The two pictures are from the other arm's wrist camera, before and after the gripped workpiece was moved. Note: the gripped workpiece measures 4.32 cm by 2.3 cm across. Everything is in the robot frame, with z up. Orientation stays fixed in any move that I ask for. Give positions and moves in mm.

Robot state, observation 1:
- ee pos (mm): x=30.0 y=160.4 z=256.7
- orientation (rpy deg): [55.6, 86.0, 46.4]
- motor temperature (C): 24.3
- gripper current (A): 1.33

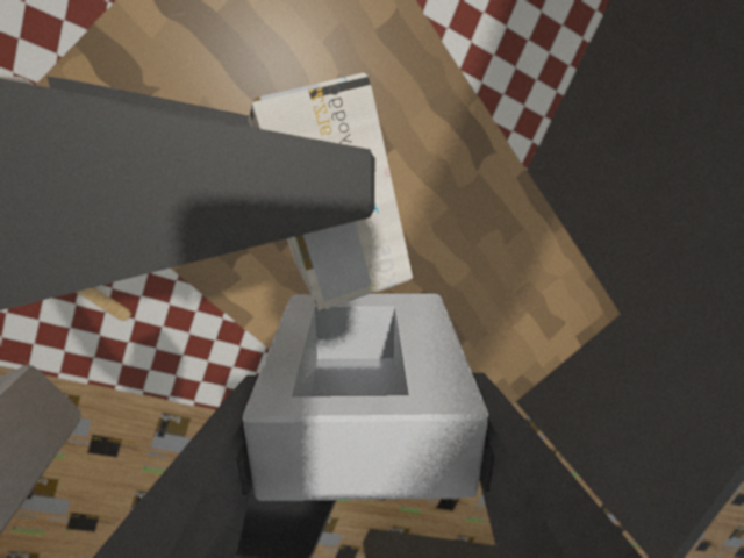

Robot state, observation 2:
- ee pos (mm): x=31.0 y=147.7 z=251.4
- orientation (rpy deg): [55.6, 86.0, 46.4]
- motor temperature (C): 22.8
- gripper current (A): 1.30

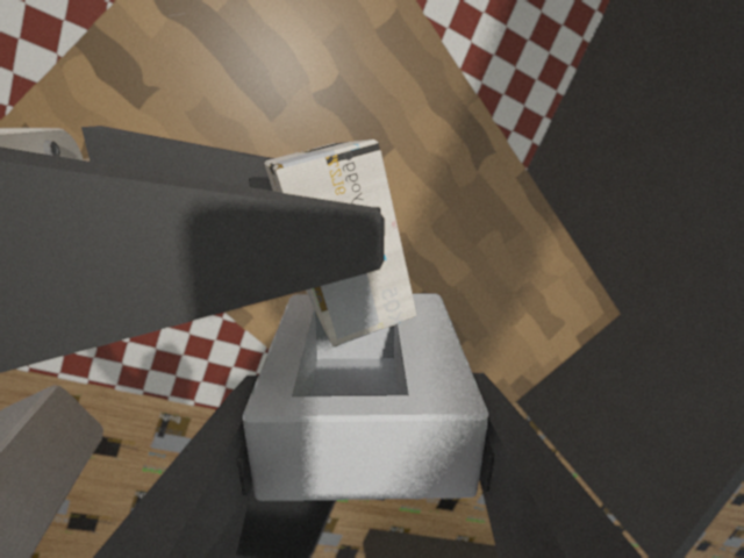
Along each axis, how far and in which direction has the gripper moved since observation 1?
x=1.0 y=-12.7 z=-5.3
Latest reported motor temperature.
22.8 C
